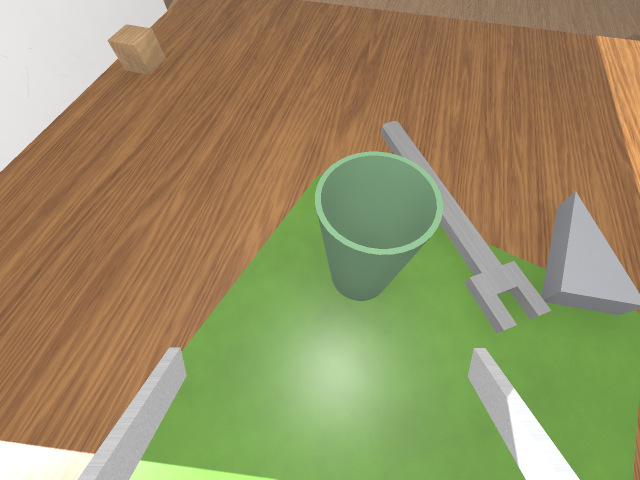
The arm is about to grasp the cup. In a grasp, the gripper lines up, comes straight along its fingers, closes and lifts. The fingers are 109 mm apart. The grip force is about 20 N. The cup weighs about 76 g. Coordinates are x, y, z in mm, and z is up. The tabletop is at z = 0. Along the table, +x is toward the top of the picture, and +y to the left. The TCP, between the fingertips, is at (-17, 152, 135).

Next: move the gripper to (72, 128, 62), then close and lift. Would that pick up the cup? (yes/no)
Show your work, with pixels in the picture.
Open fingertips: (284, 246) and (432, 245)
Their height above the table: 62 mm
Way in: clear.
The fingers overlap it by 47 mm from their tips.
Width at the pads: 65 mm
Once gripped, the pads press on it about 5° from head-on.
Weight: about 76 g
Center of mass: (366, 245)
The pads can hold that.
Answer: yes
